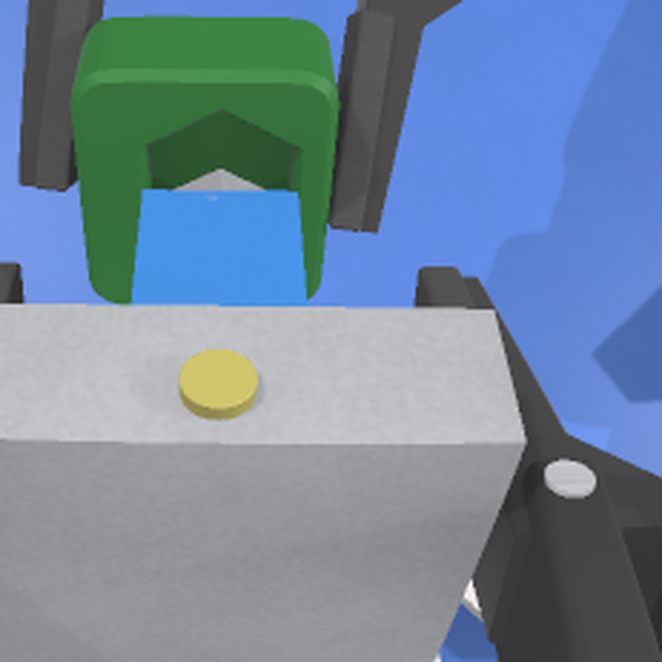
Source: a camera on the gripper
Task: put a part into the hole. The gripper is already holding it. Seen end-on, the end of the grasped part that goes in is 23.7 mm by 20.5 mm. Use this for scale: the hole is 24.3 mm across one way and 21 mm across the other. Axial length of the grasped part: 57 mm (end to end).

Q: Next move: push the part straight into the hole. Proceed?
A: Yes. It's lined up and straight, so guide it straight in.
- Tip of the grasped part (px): [219, 235]
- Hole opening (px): [220, 185]
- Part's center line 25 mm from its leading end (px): [218, 374]
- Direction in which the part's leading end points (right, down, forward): [0.00, -0.71, 0.70]
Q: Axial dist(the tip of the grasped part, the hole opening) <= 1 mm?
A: No
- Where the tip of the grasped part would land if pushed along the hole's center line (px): [220, 186]
